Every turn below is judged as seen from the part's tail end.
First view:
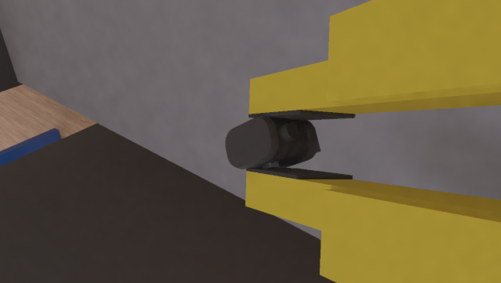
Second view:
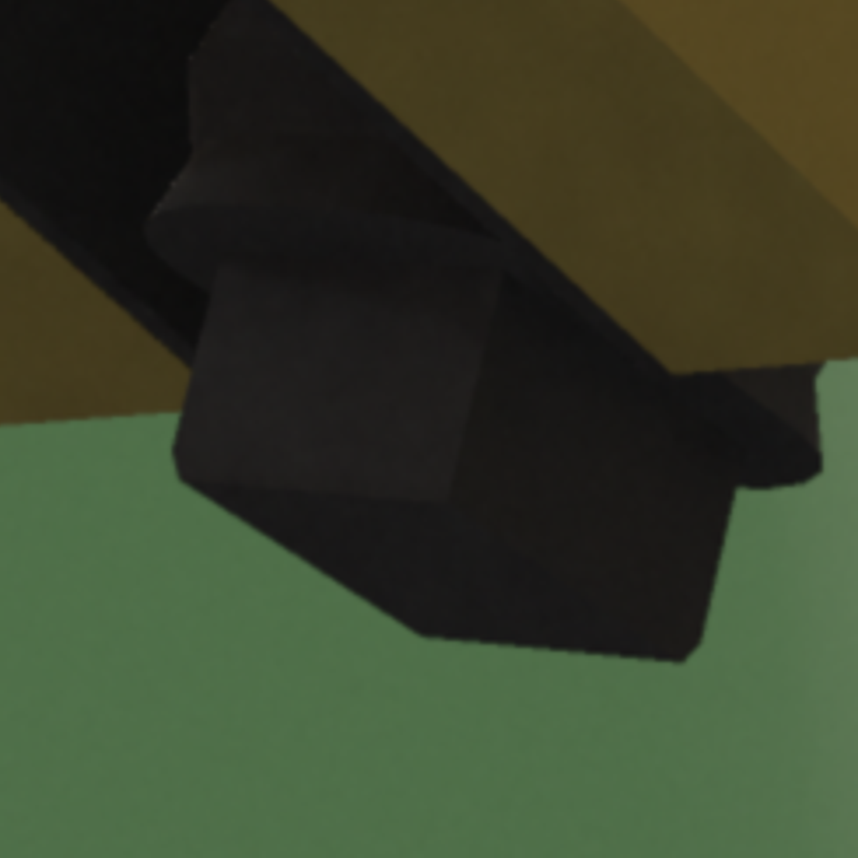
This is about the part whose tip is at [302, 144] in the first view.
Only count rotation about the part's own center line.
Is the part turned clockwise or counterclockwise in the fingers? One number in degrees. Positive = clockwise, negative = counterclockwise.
-19
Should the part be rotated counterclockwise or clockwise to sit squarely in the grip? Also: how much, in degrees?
Clockwise, 19 degrees
